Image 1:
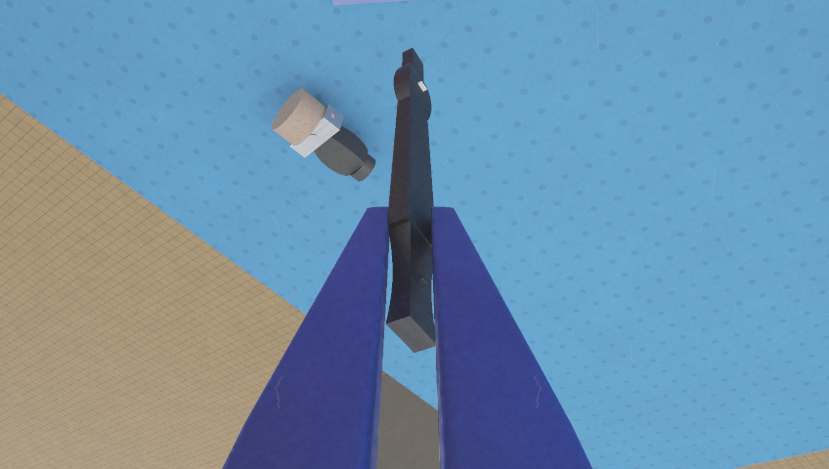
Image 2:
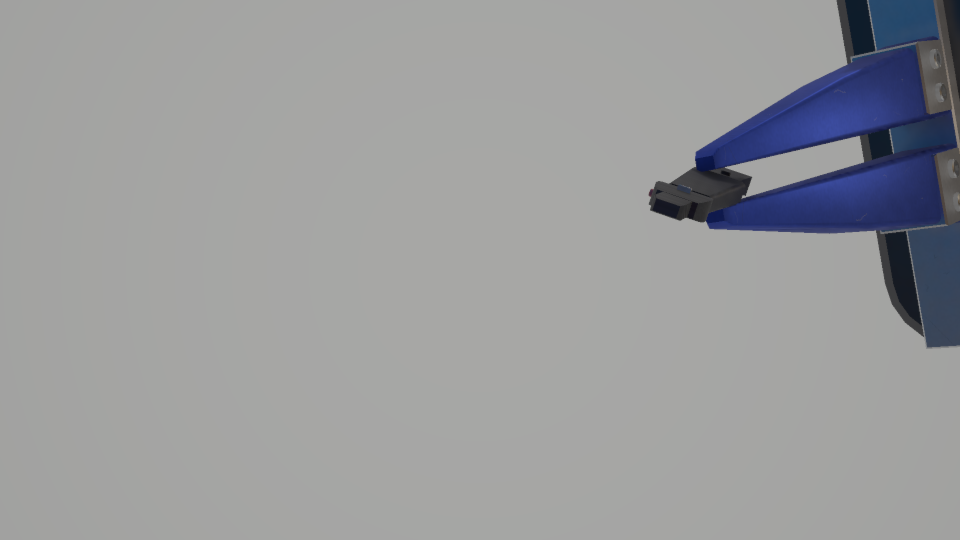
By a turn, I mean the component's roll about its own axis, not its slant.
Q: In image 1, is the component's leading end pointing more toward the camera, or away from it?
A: Away
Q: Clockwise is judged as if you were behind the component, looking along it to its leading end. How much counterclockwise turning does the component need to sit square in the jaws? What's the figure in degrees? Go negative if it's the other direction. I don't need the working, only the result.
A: -29
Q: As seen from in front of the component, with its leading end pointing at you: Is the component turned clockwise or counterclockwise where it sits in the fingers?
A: Clockwise
